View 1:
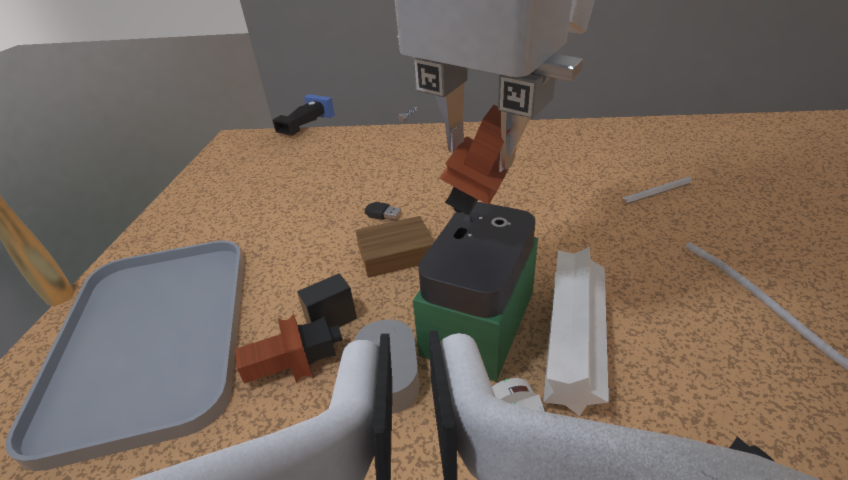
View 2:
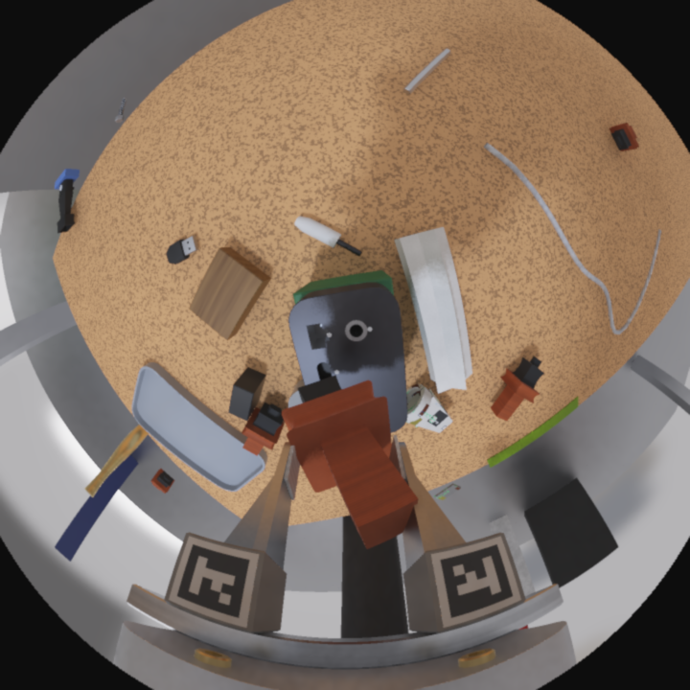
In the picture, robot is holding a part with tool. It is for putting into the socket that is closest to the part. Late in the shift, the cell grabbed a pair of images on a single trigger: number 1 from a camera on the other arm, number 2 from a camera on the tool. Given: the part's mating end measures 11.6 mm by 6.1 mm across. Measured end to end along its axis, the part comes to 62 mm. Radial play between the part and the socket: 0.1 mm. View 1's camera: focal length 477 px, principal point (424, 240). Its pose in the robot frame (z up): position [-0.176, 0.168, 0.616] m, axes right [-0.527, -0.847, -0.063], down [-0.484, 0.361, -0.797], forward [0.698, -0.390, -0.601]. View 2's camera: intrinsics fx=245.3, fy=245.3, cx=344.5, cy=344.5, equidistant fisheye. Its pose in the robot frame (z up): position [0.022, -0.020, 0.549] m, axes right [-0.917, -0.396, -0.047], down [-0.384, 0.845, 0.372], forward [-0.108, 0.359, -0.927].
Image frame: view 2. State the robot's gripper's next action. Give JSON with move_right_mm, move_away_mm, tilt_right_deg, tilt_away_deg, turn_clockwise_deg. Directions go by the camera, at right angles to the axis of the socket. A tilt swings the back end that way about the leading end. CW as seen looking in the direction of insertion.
{"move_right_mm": 0.0, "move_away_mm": 0.0, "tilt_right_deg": -21, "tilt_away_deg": 7, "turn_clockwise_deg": 1}

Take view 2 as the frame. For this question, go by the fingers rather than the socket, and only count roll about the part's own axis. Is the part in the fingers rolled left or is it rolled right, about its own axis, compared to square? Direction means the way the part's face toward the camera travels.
Left

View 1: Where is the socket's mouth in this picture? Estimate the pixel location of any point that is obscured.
(460, 233)

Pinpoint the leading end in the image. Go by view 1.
(459, 206)

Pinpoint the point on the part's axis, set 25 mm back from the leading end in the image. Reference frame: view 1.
(474, 174)

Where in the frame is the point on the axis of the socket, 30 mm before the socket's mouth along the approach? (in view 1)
(459, 190)

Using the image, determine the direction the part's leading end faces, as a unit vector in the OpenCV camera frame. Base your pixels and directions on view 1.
[-0.27, 0.63, 0.73]

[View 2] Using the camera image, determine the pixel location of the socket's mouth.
(324, 373)

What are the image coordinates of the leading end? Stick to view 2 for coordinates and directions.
(319, 395)

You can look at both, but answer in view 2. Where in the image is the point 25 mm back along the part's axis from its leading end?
(338, 433)

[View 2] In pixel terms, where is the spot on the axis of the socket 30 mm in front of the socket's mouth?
(315, 411)

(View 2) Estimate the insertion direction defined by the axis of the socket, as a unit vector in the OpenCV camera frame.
[0.05, -0.37, 0.93]

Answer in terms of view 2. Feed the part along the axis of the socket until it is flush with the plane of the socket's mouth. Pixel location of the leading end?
(324, 373)

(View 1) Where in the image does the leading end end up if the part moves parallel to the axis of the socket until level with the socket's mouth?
(460, 233)
